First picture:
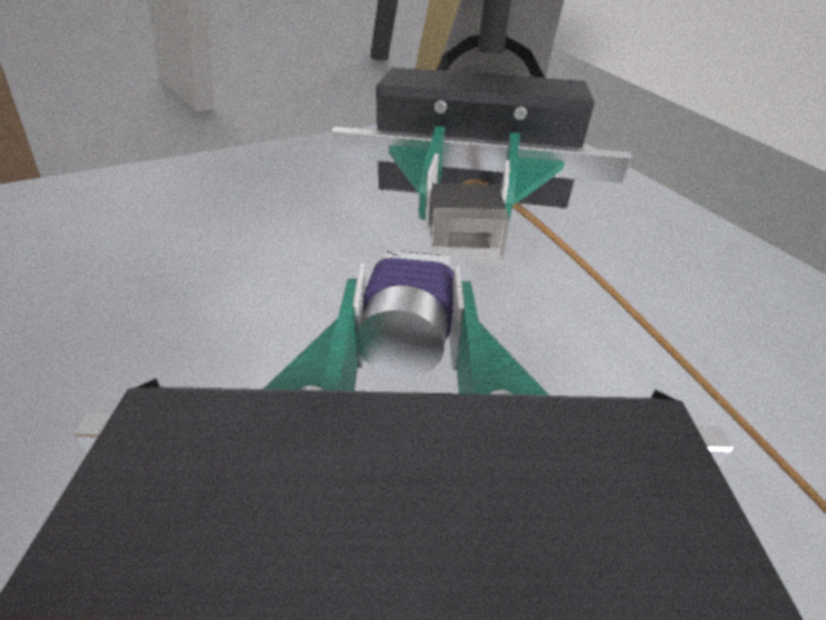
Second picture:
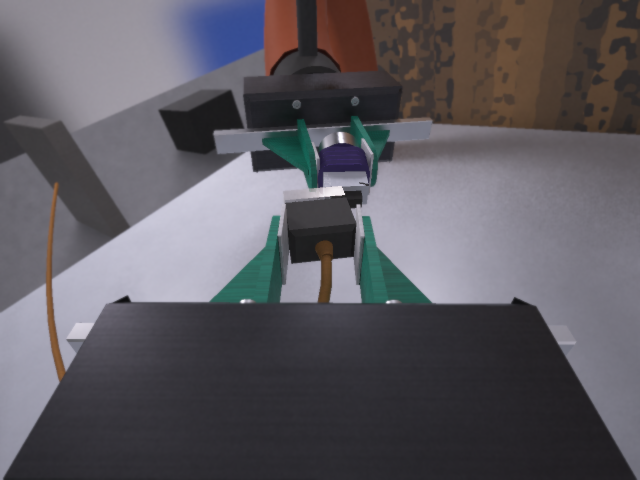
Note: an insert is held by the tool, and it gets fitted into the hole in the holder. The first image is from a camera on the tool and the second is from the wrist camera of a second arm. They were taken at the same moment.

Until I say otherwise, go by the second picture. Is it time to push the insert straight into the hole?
No. Swing the insert's tail end 8° left and 3° farther from the camera, pivoting on its tip. Shift the insert 14.5 mm left and 9.1 mm closer to the camera. Then slide it straight in.
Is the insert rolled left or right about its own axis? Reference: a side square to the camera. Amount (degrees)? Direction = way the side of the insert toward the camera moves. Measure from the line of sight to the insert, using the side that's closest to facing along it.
10° right
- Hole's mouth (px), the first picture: [469, 240]
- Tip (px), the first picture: [419, 260]
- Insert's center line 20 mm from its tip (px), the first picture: [412, 291]
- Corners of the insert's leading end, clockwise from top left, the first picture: [400, 251], [439, 254], [438, 268], [400, 265]
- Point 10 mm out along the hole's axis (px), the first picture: [472, 257]
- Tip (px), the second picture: [347, 203]
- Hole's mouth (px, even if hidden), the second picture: [312, 204]
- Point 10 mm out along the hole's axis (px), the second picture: [309, 192]
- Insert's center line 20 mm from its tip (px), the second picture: [343, 178]
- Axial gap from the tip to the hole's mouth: 5.2 mm
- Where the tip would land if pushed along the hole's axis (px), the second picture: [349, 210]
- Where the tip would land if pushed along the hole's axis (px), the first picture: [419, 251]
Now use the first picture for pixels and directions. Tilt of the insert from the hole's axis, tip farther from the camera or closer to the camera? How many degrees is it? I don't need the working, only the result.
6° farther
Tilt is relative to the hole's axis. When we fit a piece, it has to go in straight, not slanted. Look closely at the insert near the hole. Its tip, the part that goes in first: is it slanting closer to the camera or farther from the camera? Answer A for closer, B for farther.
B
